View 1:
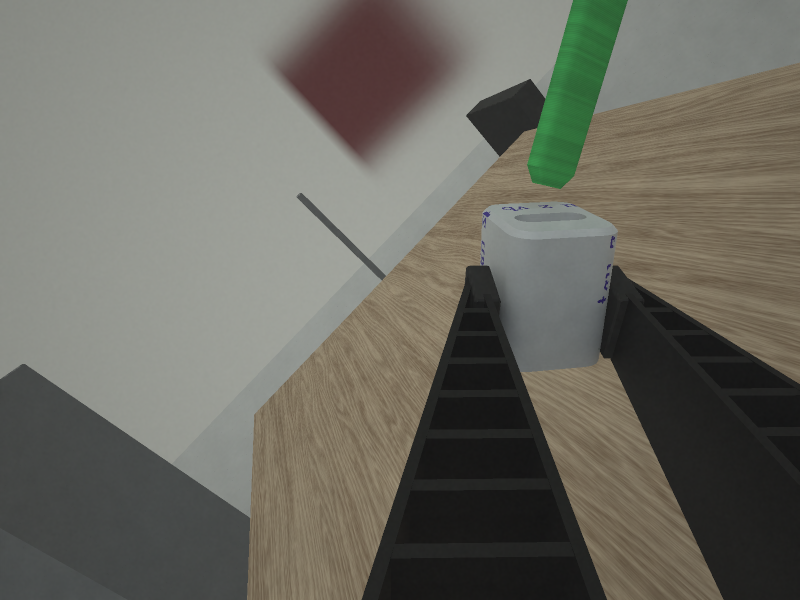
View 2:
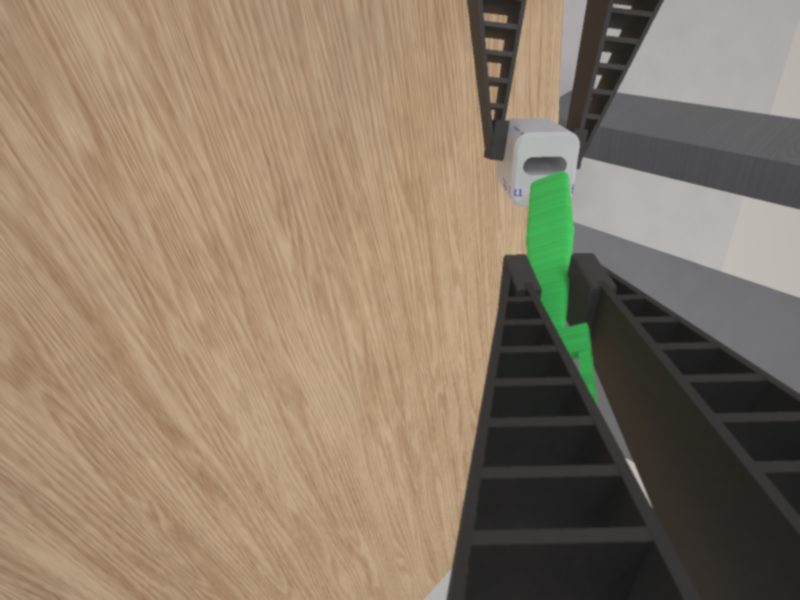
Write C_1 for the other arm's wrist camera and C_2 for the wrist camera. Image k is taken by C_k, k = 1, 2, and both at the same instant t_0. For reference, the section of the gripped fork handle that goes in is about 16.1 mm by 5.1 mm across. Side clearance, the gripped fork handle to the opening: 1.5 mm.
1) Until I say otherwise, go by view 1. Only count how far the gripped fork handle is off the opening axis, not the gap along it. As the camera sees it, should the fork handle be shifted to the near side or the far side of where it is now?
the near side
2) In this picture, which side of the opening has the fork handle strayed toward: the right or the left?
It has strayed toward the left.
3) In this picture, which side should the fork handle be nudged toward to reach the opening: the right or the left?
It should be nudged toward the right.
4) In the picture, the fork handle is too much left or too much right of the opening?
Too much left
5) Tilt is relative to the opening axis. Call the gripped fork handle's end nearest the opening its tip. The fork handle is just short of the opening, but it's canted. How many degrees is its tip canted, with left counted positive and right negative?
+11°
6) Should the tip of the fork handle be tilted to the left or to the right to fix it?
The tip should be tilted to the right.
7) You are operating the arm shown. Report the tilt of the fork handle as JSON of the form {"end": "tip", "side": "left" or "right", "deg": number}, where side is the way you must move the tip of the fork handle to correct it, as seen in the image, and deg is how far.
{"end": "tip", "side": "right", "deg": 11}
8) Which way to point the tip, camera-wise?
Away from the camera.
